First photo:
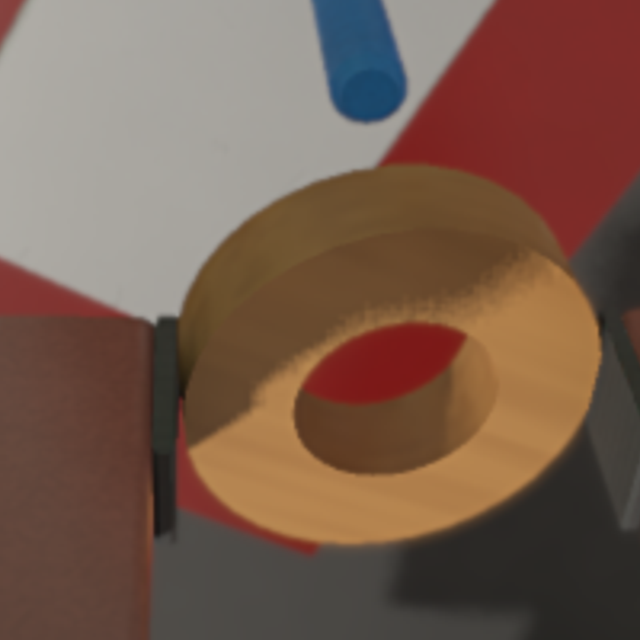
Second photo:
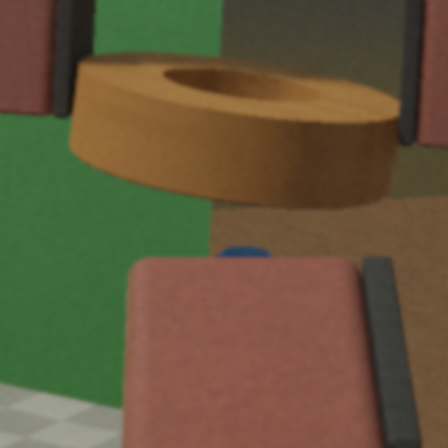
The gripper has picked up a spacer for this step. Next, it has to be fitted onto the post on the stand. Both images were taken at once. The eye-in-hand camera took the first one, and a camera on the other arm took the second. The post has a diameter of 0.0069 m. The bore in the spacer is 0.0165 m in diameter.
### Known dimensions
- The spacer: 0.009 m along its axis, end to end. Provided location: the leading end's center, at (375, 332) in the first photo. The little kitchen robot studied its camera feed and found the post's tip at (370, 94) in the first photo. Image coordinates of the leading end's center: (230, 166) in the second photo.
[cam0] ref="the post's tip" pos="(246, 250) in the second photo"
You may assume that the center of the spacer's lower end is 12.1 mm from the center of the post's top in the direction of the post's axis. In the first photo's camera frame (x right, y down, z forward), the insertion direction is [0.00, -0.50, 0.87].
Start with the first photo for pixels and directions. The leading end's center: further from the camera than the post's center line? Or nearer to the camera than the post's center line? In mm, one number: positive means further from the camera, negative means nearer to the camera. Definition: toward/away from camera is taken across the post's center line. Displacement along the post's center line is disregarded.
+15.4
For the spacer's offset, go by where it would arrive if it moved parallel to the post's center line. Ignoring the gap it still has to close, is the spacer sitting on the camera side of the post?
No
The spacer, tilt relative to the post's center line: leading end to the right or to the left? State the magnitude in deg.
4.7° left
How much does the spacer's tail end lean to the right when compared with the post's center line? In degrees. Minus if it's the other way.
+4.7
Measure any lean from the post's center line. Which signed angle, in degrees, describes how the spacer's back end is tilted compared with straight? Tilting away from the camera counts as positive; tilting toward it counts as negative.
+2.9°
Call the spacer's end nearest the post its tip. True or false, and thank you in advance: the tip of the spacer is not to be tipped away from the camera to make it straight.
False
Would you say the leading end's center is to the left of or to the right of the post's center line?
left
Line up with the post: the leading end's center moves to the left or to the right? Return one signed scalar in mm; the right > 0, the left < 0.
+3.7
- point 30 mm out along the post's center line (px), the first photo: (422, 312)
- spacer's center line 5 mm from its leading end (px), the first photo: (387, 371)
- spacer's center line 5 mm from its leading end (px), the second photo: (236, 119)
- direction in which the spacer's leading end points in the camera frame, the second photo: [-0.13, 0.98, 0.12]
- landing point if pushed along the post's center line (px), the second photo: (224, 281)
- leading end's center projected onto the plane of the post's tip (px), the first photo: (360, 248)
